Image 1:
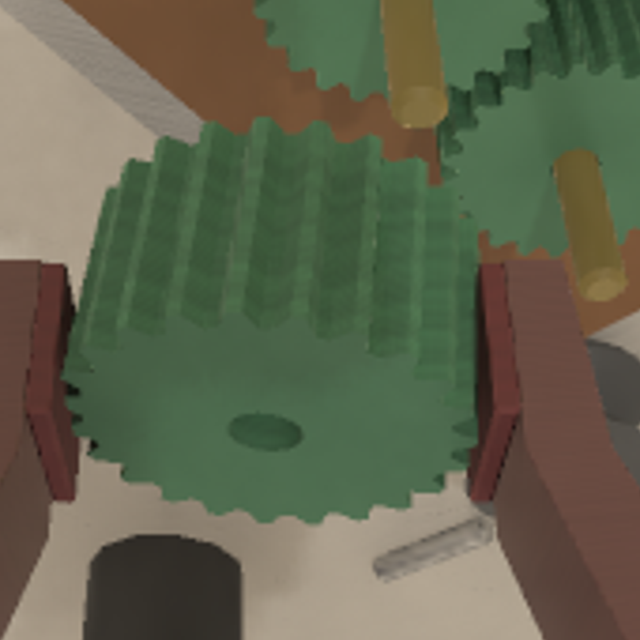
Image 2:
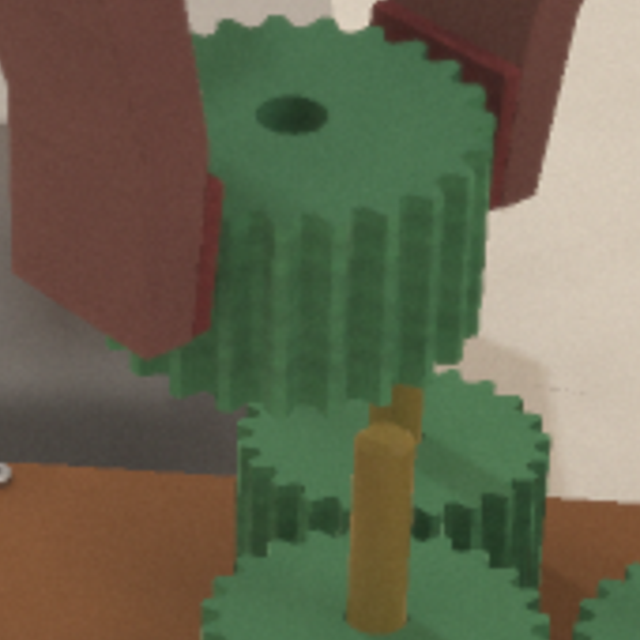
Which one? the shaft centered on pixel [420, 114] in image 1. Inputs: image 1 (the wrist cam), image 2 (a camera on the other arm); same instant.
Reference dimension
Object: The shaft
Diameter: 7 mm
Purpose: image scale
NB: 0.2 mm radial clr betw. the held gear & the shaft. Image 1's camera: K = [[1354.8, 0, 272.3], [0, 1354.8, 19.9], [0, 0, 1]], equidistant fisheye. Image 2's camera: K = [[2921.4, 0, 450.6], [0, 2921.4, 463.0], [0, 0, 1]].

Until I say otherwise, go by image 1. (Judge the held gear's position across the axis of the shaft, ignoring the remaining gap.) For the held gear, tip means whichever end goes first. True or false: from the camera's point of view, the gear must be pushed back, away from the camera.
True
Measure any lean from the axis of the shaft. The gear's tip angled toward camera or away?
toward
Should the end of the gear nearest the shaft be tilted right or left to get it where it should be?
left
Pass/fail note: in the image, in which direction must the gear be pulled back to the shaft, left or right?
Right
